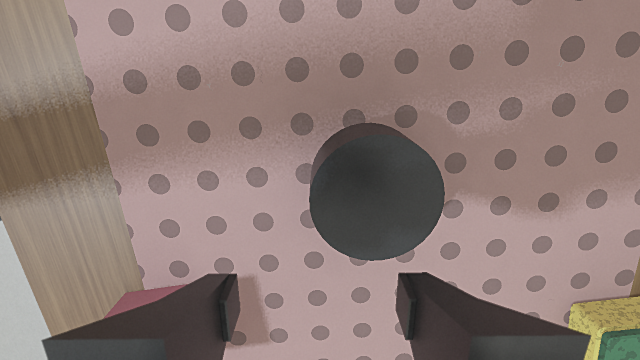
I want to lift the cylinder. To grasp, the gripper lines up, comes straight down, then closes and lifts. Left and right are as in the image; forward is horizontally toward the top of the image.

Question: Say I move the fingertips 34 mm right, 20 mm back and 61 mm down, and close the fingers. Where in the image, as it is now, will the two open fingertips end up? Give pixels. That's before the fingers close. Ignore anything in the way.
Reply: [331, 250] and [431, 249]

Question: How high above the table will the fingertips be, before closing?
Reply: 19 mm

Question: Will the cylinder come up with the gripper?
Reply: No

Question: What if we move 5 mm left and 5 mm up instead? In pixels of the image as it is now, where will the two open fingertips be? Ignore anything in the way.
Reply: [220, 300] and [384, 299]

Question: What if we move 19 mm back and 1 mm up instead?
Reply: [242, 340] and [393, 339]

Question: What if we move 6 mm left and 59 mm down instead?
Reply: [254, 218] and [359, 218]

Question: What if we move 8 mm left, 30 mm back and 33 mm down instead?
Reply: [242, 301] and [357, 301]

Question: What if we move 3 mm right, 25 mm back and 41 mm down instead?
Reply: [268, 281] and [378, 280]

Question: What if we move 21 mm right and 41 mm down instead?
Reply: [305, 234] and [422, 234]
